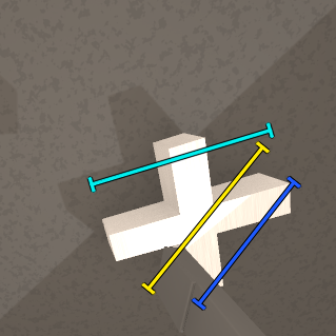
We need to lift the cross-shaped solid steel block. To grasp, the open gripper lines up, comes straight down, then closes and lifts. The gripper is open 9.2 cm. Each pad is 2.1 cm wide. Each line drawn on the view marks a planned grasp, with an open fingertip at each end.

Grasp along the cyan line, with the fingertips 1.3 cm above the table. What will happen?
It's held firmly, and lifts cleanly.
